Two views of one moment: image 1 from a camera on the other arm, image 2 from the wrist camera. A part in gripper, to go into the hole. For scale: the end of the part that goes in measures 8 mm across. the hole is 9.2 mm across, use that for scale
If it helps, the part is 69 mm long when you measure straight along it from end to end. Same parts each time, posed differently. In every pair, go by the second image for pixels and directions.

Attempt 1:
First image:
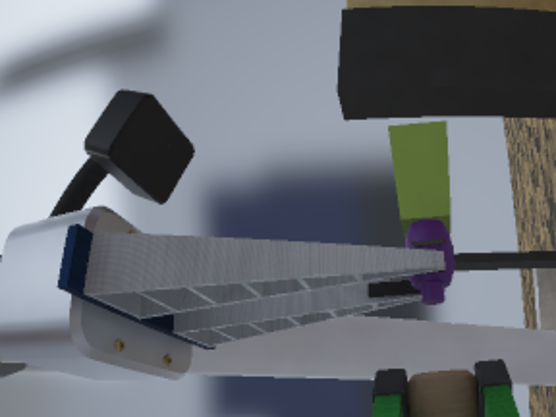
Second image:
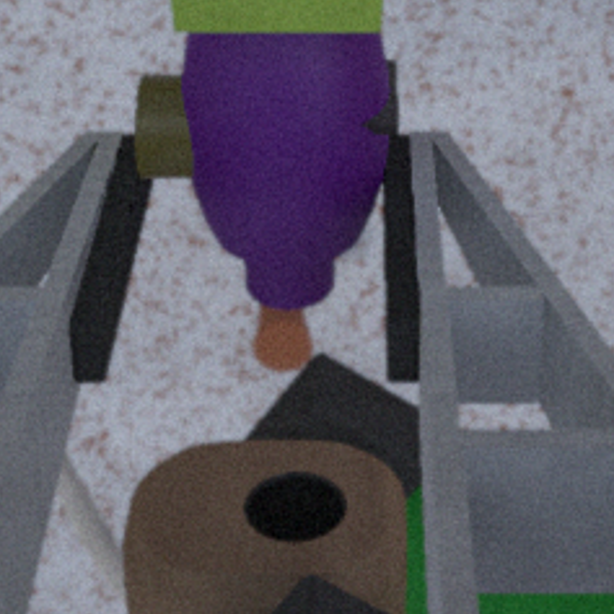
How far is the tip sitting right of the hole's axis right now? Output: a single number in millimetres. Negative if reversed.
0.0
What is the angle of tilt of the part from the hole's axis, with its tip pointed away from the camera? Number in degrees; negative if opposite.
0
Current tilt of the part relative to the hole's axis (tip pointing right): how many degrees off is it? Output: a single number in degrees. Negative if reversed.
0
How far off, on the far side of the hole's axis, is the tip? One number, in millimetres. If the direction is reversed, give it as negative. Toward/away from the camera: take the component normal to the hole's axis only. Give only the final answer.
0.0
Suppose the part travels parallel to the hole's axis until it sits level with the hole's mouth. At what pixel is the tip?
x=295, y=506
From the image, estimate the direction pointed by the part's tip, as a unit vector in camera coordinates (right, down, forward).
[0.00, 0.90, 0.43]

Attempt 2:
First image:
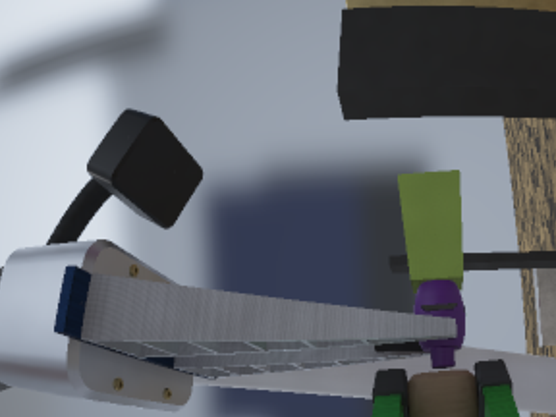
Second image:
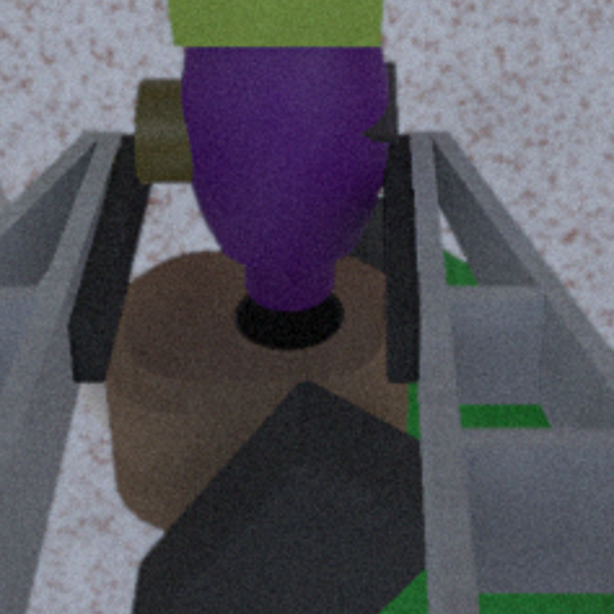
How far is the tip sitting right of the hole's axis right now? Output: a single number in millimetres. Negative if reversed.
0.1
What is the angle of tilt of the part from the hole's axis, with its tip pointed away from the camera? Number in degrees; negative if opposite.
-1
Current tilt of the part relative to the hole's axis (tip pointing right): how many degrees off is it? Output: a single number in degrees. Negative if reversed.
0
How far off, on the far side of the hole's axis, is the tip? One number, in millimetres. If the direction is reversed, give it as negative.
1.5
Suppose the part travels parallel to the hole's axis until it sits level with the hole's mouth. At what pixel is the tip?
x=290, y=304
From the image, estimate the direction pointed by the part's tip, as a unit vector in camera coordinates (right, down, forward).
[0.00, 0.88, 0.48]

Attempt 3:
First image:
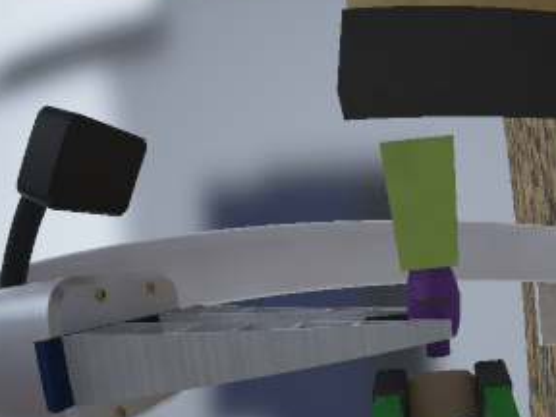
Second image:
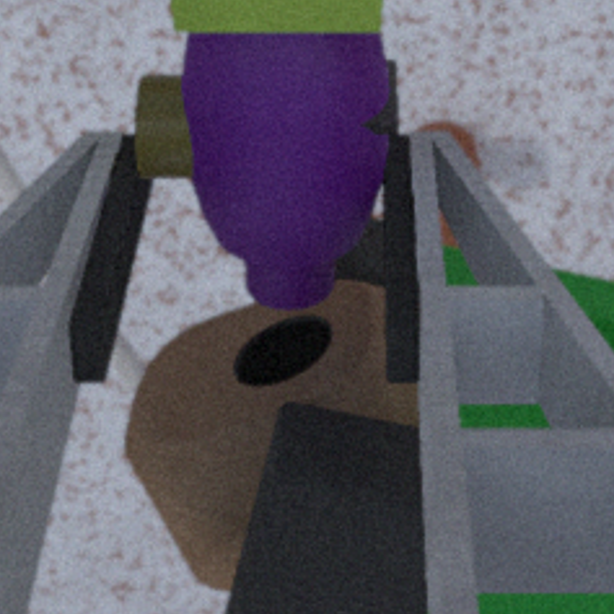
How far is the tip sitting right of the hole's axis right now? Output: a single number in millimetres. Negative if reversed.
3.1
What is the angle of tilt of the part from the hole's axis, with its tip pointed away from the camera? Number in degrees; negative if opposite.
7
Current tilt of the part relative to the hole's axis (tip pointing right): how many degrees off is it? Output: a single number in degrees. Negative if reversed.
-20
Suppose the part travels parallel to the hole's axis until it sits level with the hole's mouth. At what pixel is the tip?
x=315, y=338
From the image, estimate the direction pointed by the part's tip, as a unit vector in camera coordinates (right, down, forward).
[0.00, 0.90, 0.43]

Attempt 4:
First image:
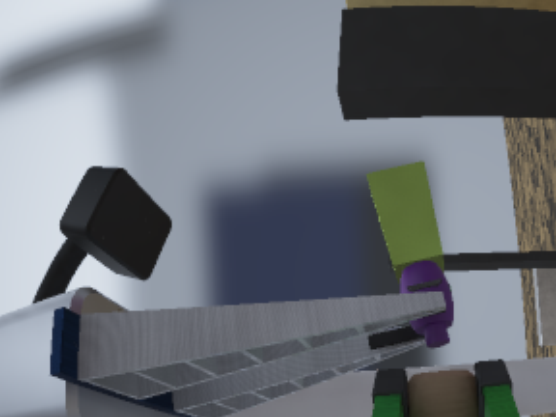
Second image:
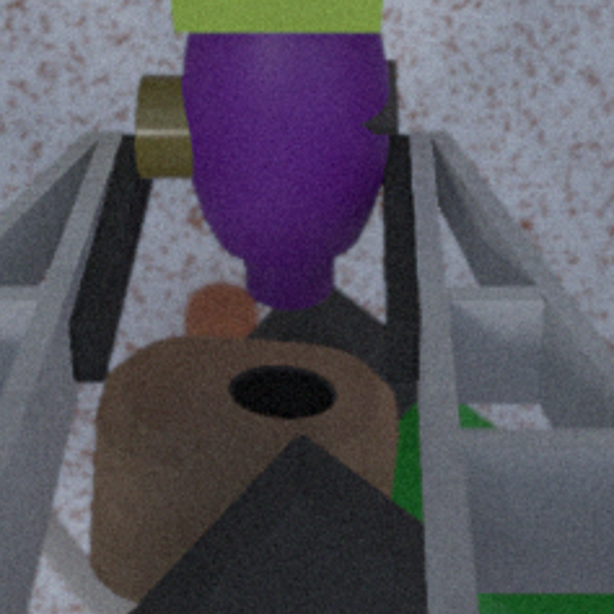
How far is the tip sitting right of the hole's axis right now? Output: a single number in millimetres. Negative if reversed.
-0.2
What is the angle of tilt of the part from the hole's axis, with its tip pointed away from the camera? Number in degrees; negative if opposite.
9
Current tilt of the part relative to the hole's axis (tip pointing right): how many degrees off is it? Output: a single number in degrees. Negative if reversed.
5
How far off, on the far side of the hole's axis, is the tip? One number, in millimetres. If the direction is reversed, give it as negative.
0.5
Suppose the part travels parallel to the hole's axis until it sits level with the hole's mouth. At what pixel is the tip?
x=280, y=388
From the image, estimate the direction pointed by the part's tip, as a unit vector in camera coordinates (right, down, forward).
[0.00, 0.90, 0.43]
